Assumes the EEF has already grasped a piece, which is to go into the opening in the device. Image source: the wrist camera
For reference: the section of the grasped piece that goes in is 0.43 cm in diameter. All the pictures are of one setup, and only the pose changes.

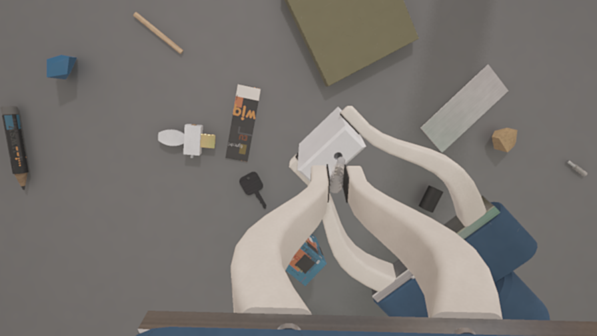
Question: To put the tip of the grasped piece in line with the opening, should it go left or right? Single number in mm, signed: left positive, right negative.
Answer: 1.1

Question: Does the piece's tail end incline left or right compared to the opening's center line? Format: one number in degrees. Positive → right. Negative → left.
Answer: -9

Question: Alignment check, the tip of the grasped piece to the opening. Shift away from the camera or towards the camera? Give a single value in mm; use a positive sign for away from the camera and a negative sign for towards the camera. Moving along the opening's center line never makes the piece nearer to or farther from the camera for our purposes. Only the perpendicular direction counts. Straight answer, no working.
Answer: 0.2

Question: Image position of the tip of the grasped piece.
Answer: (341, 160)

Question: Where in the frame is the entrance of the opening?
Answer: (338, 156)

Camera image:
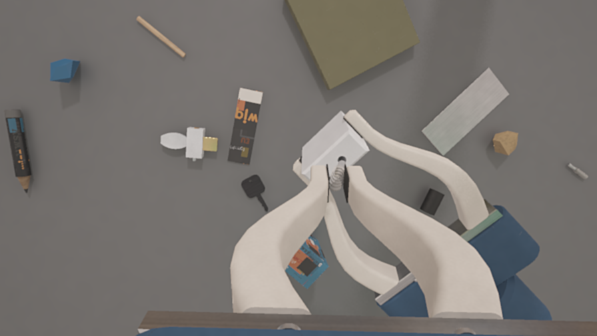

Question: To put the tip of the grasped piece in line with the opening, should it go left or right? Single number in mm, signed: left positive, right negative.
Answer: -0.5

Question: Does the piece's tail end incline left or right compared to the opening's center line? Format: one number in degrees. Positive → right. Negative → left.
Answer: -9

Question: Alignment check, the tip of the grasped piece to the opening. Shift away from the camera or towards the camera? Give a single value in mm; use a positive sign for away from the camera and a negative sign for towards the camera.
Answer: 1.1

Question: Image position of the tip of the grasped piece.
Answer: (342, 164)

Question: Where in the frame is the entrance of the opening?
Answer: (341, 160)

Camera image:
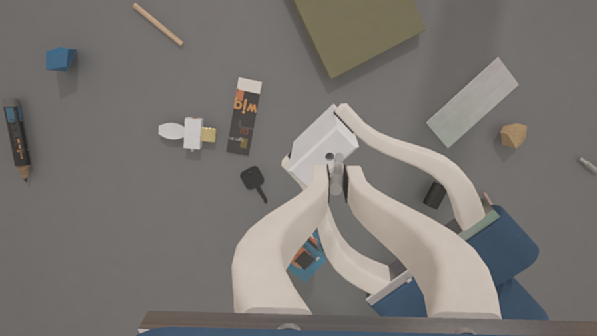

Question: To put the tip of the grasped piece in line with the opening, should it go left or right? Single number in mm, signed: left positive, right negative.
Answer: 5.0

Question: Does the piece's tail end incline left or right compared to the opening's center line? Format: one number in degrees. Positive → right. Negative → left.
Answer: -6

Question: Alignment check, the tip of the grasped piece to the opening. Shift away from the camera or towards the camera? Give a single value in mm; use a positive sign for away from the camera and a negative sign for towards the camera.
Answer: 0.0

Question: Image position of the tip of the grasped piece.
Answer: (339, 156)

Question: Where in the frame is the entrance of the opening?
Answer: (329, 156)

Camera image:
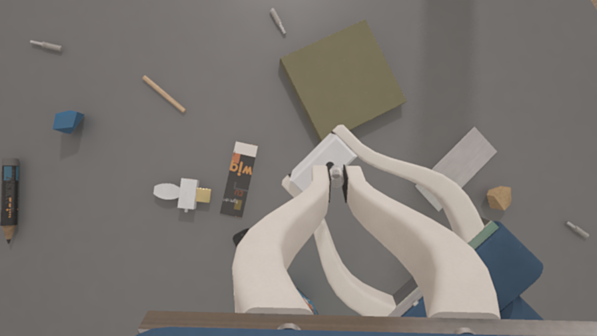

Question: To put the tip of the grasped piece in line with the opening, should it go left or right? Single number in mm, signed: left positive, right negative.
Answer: 2.3

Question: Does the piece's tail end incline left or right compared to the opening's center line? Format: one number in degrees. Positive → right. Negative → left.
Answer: -3

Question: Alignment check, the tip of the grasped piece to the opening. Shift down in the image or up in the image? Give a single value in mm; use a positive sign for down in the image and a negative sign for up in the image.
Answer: -0.8

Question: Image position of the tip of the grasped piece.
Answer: (335, 169)

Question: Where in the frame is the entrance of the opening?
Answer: (330, 165)

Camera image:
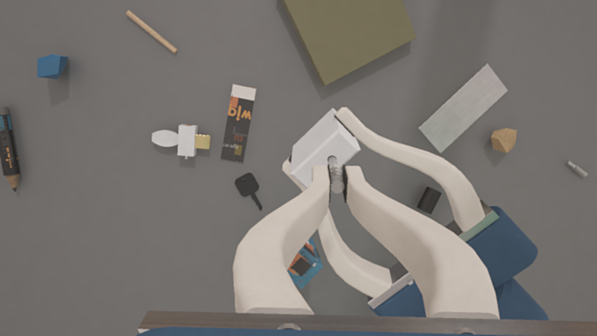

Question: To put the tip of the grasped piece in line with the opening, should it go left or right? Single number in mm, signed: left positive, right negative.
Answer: 0.2

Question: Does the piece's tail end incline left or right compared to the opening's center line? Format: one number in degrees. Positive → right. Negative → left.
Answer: 0

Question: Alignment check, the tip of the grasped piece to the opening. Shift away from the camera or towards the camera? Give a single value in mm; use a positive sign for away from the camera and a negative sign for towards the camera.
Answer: 0.0

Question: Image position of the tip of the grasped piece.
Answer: (332, 160)

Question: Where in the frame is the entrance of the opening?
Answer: (331, 159)

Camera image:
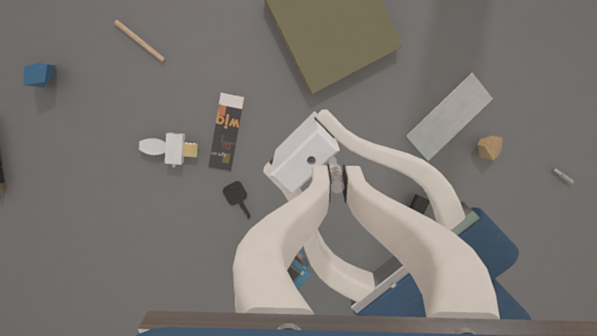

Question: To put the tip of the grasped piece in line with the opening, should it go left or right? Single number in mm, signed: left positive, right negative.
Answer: 11.0

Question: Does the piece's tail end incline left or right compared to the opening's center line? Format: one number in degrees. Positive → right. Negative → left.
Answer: -1

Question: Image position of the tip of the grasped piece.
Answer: (332, 160)

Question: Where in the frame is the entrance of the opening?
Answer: (311, 160)

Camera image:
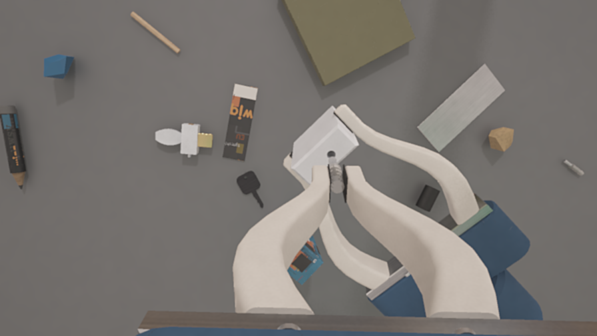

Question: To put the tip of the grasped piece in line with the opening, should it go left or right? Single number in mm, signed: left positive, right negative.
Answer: 0.0

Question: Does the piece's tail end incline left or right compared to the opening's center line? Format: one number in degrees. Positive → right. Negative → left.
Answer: 0

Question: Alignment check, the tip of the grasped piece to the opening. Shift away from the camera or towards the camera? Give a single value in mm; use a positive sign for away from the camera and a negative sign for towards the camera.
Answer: 0.0

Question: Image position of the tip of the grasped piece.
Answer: (332, 160)

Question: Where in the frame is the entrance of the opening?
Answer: (331, 154)

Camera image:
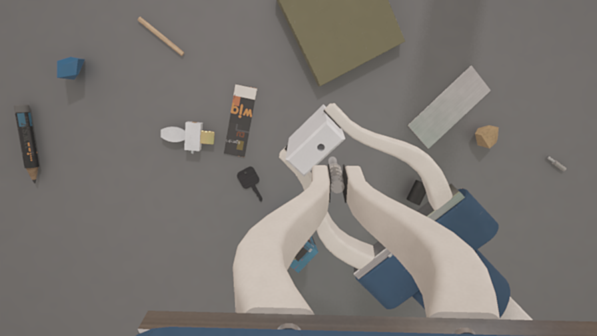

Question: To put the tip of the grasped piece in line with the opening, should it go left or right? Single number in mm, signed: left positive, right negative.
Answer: 5.3

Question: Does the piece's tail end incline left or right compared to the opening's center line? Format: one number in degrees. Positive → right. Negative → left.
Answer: 0

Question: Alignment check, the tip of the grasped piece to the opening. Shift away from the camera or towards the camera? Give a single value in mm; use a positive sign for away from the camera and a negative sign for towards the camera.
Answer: 3.8

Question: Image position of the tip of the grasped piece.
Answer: (332, 160)

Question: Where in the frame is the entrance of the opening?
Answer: (321, 147)
